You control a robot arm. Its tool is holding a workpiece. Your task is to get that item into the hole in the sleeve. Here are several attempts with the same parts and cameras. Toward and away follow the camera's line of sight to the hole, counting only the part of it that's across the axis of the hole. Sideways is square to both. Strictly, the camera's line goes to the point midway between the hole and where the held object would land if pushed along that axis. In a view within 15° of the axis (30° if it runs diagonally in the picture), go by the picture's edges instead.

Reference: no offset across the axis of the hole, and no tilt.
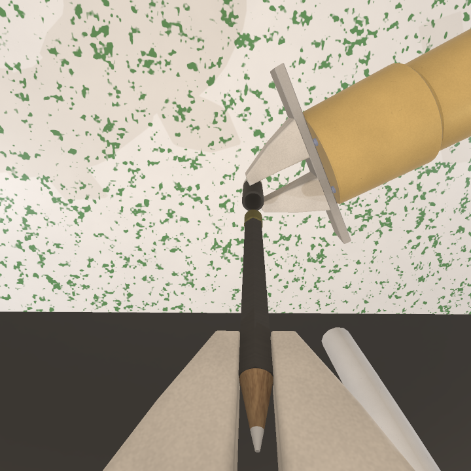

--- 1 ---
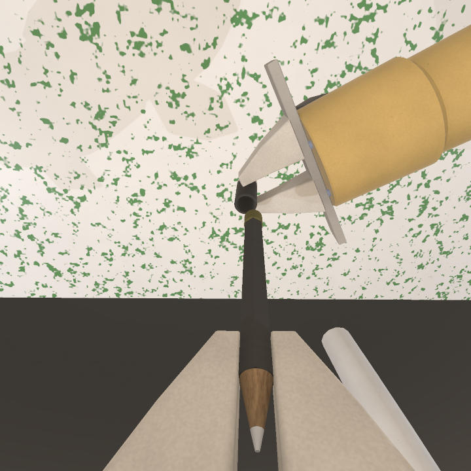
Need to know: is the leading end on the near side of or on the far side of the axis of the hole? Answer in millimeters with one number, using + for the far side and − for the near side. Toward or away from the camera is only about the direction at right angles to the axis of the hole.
-1.8
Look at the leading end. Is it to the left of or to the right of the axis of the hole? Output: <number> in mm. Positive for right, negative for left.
5.2
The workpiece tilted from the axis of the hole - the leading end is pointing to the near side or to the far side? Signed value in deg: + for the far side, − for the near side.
5
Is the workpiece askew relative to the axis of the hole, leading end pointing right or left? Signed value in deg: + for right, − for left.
-1
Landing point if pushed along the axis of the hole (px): (253, 202)
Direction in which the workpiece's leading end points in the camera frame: [0.05, -0.47, 0.88]
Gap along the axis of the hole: 19.5 mm

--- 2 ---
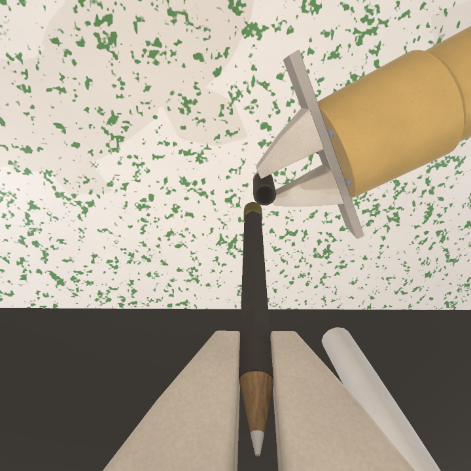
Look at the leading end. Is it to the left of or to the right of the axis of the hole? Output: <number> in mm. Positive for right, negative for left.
-8.0
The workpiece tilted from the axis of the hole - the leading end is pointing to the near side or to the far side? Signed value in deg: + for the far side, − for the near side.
-2
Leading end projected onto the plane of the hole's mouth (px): (252, 195)
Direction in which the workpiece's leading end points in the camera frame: [0.04, -0.52, 0.85]
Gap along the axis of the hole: 22.9 mm

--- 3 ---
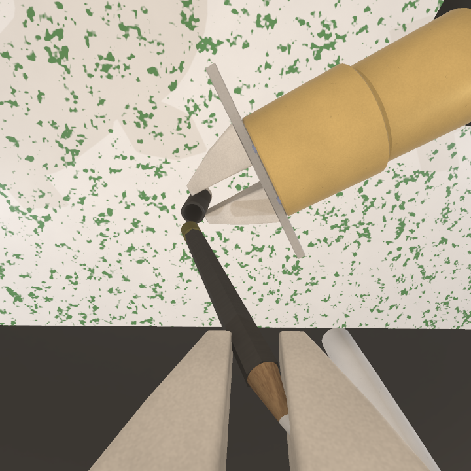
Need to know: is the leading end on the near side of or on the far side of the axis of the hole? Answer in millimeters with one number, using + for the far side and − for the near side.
4.4
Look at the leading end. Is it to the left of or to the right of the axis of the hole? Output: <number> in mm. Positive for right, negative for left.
2.5
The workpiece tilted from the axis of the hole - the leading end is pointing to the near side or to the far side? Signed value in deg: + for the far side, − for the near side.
13
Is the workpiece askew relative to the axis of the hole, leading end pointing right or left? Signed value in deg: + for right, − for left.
-19
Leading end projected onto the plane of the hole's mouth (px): (193, 220)
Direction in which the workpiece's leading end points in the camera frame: [-0.33, -0.39, 0.86]
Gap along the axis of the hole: 12.5 mm

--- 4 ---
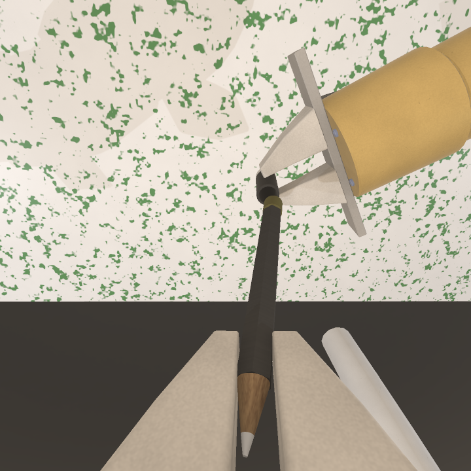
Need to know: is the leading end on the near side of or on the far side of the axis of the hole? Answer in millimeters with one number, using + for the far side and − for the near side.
-4.6
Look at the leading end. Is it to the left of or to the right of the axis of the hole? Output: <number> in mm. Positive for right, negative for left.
2.5
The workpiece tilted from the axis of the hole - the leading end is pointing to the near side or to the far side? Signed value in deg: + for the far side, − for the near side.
-1
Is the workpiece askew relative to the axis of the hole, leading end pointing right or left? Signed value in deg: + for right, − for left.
7
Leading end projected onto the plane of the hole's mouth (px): (270, 188)
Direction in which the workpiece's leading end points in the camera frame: [0.16, -0.56, 0.81]
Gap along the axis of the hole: 23.2 mm

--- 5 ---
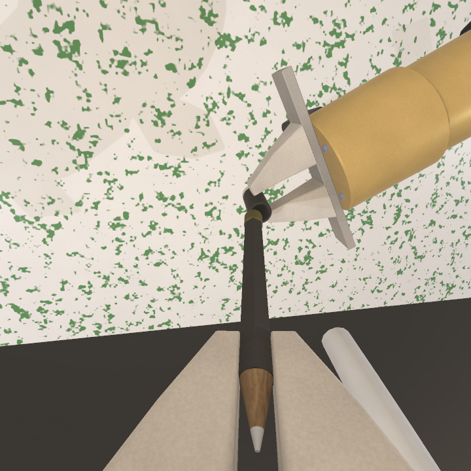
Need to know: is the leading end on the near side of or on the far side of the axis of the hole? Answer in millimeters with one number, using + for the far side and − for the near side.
-4.1
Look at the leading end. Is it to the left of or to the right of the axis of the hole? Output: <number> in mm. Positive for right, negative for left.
-4.9
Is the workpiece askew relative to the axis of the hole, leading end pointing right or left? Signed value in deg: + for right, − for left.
7
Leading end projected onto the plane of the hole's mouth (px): (250, 210)
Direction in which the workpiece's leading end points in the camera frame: [0.05, -0.47, 0.88]
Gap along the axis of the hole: 10.1 mm

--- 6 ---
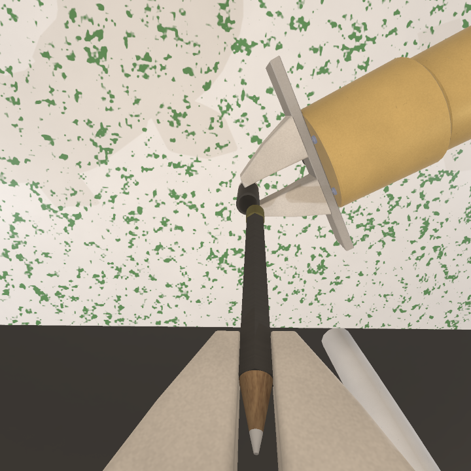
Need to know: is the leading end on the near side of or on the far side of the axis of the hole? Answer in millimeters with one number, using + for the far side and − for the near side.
0.8
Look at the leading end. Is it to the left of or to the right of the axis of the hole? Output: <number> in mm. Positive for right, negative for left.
4.5
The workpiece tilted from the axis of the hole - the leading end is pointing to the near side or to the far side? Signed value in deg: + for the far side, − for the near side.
-5
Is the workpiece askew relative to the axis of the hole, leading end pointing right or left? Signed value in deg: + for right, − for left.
1
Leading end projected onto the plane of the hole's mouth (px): (254, 205)
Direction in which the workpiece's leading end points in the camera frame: [0.06, -0.50, 0.86]
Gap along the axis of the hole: 12.2 mm

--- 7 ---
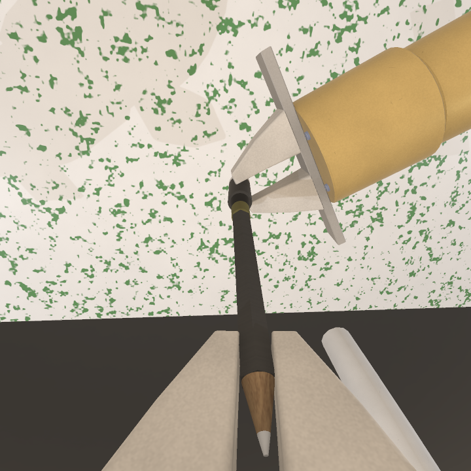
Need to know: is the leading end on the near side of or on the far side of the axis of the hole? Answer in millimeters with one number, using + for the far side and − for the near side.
0.0
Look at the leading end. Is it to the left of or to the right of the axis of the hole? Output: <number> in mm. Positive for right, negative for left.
0.0
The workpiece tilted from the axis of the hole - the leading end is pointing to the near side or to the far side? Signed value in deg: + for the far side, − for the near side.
-2
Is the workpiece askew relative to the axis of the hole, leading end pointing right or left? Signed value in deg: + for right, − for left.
-2
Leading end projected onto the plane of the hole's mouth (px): (240, 202)
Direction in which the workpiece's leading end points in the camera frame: [-0.03, -0.53, 0.85]
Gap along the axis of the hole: 9.2 mm
